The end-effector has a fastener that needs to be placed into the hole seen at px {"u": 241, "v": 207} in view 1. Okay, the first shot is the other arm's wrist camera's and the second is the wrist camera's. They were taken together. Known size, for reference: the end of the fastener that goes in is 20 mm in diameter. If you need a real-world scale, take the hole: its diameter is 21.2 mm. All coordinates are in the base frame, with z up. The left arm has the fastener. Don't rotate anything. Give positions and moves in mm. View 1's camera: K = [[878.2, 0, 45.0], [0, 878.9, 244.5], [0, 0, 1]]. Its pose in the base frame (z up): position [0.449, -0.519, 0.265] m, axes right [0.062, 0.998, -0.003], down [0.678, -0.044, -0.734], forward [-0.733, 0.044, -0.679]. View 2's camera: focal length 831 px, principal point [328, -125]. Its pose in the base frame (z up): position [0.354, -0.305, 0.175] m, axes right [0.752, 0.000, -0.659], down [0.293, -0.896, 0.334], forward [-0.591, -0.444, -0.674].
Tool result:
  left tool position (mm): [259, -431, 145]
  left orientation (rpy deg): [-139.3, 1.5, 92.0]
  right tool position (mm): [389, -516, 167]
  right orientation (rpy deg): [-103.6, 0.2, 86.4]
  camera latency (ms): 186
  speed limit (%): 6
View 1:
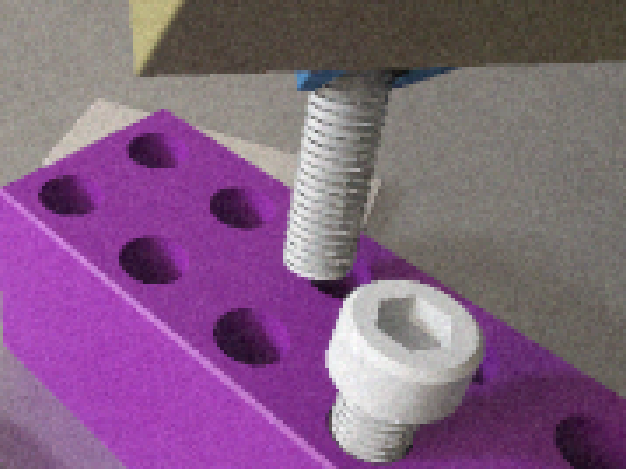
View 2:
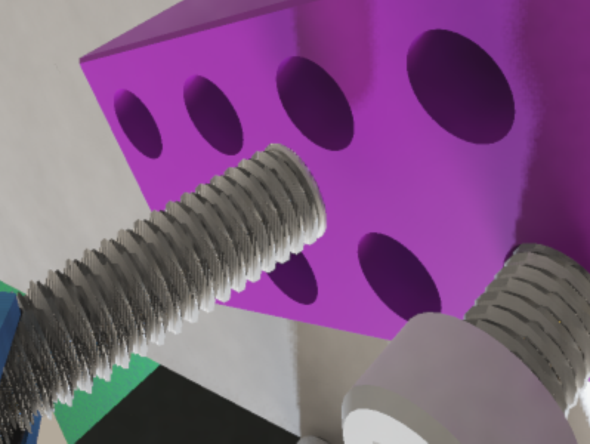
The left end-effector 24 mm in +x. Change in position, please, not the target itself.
[24, 0, 0]
